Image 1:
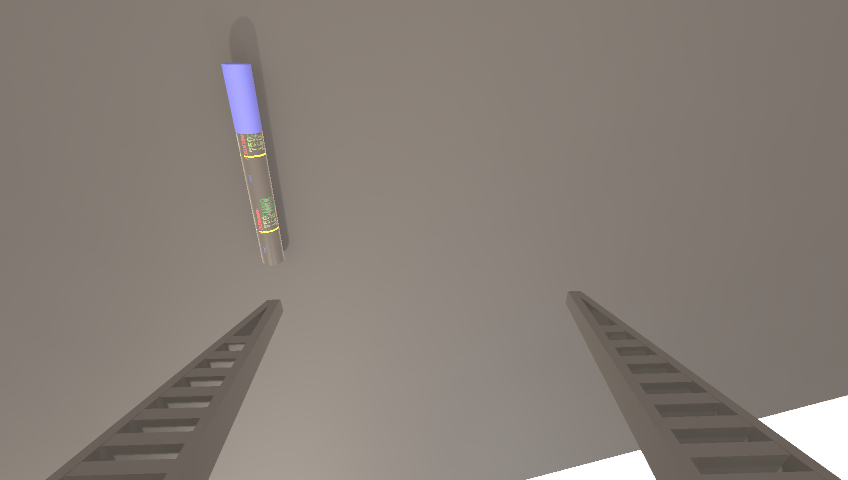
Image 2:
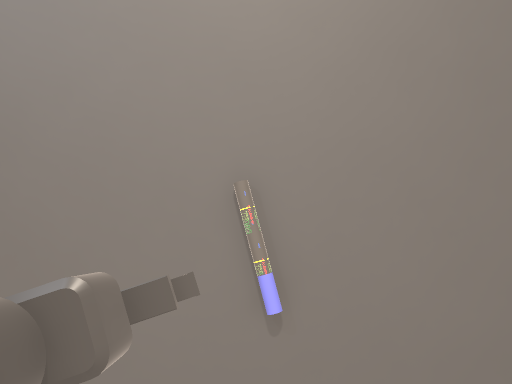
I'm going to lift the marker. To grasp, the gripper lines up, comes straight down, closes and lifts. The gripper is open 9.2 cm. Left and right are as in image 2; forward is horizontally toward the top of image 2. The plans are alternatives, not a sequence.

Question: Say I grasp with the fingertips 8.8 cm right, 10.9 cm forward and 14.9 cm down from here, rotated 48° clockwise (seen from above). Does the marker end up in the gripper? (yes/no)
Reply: no

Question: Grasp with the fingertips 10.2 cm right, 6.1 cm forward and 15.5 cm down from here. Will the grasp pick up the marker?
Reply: Yes.

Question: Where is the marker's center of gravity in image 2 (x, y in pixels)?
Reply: [257, 246]

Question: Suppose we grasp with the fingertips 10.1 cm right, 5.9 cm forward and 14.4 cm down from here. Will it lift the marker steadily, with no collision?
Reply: No

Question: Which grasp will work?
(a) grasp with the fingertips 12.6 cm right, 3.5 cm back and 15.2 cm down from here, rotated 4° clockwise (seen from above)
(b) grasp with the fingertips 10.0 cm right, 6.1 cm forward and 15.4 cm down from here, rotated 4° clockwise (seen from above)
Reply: (b)

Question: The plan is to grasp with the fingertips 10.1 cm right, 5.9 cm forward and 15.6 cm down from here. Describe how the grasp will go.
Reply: It's held firmly, and lifts cleanly.
